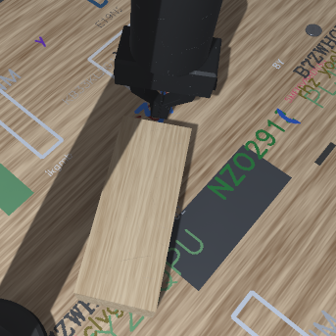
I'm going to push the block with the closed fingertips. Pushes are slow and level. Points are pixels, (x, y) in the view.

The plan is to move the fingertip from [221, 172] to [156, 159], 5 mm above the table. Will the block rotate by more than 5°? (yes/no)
yes
